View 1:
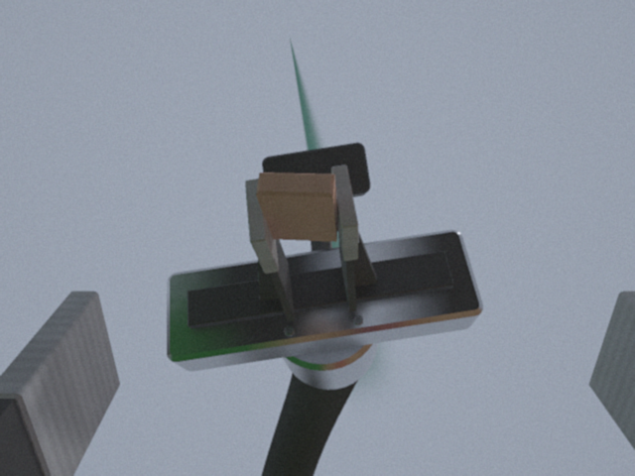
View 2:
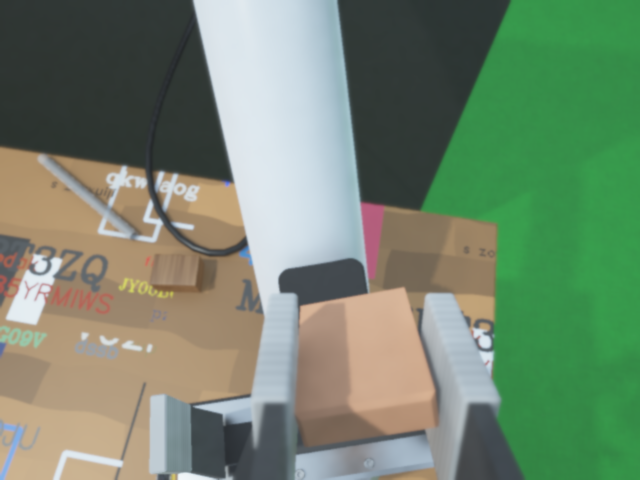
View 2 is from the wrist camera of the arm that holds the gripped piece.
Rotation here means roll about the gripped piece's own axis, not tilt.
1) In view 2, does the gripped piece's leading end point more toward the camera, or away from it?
away
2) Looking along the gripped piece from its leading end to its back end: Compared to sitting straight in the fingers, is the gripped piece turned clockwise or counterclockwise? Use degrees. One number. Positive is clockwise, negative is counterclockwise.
12
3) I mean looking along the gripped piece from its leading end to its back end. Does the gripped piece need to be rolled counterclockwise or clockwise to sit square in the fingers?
counterclockwise
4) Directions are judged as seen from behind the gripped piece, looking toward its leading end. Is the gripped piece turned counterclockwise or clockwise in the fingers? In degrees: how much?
counterclockwise, 12°
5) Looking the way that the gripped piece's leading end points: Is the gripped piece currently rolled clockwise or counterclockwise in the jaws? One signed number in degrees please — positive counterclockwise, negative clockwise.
12
